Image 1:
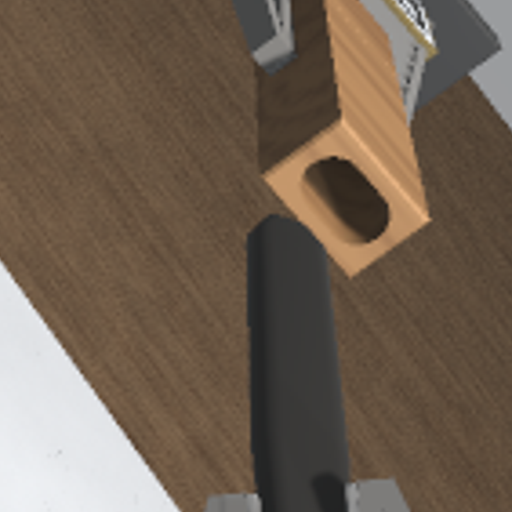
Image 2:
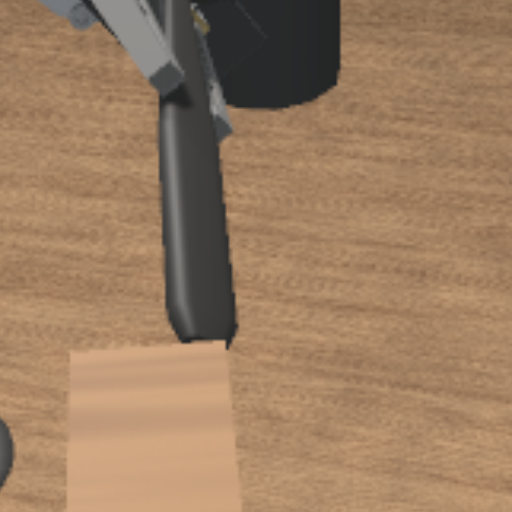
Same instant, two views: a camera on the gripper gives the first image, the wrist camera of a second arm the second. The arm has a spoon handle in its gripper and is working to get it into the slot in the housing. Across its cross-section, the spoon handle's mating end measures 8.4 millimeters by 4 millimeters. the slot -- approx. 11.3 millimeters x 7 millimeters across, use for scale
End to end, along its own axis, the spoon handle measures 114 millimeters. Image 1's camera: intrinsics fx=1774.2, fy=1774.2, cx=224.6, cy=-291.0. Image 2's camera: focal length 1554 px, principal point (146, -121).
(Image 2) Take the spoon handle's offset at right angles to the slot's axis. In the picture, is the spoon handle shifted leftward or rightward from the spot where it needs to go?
It's shifted rightward.
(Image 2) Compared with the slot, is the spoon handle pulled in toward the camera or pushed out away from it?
Pushed out
